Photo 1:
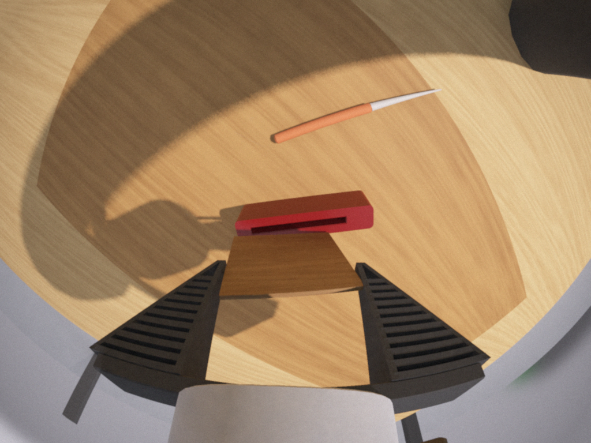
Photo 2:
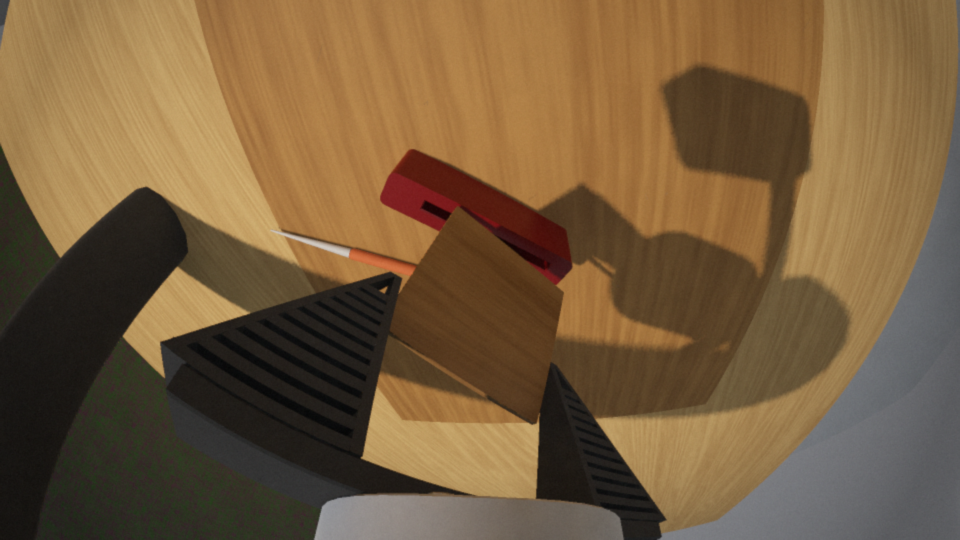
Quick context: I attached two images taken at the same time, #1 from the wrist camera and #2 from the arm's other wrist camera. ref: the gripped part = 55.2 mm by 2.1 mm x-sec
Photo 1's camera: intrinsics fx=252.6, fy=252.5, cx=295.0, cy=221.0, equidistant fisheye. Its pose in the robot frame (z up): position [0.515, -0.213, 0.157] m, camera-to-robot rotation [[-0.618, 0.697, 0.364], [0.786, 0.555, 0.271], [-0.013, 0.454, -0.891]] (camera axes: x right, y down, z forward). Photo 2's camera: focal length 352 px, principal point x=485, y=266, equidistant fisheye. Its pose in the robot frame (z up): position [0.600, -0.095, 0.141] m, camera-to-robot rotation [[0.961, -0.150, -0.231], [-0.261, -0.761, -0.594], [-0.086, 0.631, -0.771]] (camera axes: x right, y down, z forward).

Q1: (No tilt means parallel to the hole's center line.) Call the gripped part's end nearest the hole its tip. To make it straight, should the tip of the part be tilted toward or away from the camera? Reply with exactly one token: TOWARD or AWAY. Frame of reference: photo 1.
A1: TOWARD
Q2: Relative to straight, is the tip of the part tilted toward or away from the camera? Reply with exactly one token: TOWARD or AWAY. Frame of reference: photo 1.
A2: AWAY
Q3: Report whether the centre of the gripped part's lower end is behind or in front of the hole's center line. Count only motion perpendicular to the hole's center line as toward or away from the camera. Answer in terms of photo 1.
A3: behind
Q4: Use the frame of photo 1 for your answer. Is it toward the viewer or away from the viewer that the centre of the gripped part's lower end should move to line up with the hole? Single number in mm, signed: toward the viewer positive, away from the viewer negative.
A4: +4
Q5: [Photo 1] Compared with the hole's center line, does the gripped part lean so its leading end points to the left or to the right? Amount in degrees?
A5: 7 degrees left
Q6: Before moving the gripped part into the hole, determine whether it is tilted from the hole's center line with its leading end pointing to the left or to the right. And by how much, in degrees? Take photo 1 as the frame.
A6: 7 degrees left
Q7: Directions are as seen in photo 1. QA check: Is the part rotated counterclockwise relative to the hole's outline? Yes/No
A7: No
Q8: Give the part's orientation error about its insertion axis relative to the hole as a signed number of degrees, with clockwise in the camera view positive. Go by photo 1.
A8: 8°
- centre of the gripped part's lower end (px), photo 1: x=281, y=235
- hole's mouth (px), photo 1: x=298, y=225
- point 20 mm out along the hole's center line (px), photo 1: x=297, y=243
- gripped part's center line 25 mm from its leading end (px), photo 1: x=285, y=254
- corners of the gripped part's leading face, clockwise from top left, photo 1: x=234, y=236, x=327, y=232, x=327, y=235, x=234, y=239
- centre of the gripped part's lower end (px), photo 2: x=512, y=252
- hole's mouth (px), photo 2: x=488, y=237
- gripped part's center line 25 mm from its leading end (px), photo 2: x=495, y=297
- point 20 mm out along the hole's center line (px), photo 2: x=483, y=269
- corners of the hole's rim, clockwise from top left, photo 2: x=425, y=201, x=550, y=264, x=544, y=270, x=421, y=209
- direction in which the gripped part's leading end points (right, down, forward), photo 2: [0.28, -0.63, 0.72]
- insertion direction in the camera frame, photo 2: [0.09, -0.63, 0.77]
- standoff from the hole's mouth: 5 mm
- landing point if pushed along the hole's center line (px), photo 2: x=512, y=243
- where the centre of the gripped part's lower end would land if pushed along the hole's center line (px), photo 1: x=282, y=231
